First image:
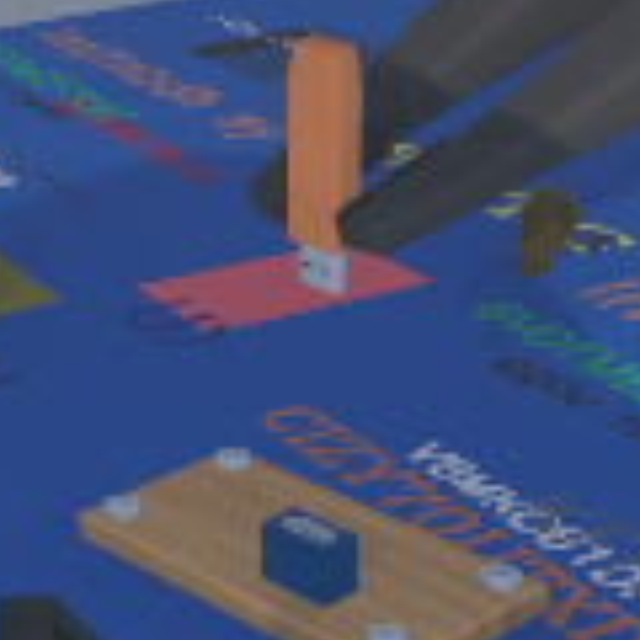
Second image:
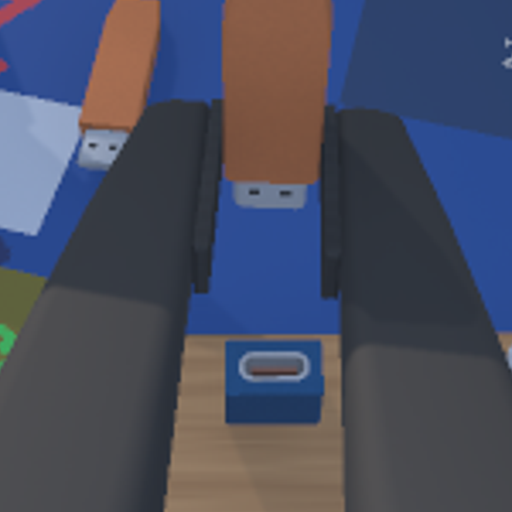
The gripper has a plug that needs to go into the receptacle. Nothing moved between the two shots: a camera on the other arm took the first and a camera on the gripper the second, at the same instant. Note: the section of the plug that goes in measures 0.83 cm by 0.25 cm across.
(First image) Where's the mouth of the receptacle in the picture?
[309, 529]
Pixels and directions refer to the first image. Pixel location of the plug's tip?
[322, 285]
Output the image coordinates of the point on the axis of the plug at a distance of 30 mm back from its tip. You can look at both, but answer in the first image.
[324, 97]
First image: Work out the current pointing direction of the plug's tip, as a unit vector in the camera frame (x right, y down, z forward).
[0.08, 0.92, 0.39]
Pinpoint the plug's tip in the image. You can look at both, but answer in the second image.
[269, 199]
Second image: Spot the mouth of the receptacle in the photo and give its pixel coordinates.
[274, 366]
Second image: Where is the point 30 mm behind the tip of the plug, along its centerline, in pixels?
[277, 28]
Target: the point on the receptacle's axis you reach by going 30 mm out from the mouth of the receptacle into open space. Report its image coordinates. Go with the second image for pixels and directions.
[280, 256]
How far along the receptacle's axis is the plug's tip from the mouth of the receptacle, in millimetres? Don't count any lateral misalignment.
42.8 mm
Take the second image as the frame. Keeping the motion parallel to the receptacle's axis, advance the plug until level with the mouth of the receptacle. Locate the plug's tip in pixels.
[262, 366]
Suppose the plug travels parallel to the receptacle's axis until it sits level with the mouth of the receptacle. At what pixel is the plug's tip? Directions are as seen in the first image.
[317, 533]
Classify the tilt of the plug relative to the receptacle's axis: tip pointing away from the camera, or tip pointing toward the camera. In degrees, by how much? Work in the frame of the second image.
Toward, 1°
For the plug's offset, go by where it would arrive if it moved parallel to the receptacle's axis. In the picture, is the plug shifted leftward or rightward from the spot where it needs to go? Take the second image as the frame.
It's shifted leftward.
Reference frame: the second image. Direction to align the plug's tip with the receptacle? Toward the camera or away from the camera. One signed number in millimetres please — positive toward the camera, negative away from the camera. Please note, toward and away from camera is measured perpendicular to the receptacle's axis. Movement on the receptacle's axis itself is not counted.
-0.1
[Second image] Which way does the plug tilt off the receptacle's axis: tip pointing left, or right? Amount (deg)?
0°
